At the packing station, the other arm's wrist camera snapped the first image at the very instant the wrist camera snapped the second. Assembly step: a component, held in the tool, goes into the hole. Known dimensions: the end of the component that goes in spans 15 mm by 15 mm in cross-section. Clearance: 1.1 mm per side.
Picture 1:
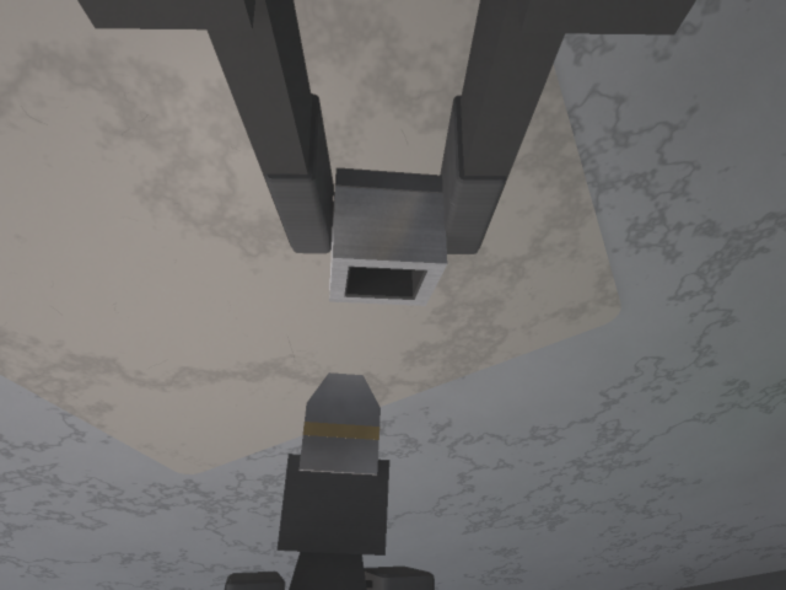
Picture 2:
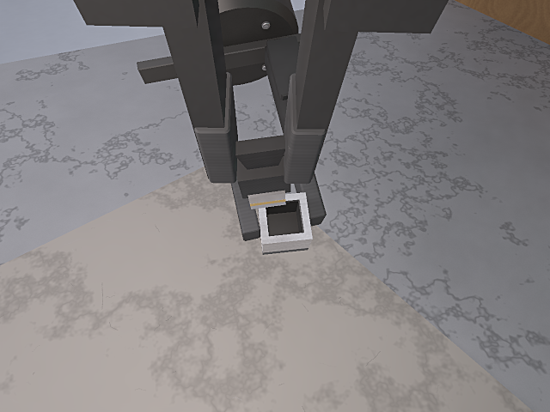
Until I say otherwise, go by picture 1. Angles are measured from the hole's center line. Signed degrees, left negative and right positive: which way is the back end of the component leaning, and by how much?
-3°
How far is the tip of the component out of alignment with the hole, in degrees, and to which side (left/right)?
3 degrees, right
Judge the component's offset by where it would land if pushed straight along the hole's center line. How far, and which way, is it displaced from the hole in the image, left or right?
8.6 mm left
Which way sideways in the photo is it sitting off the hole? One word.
left
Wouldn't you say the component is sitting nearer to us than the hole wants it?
Yes
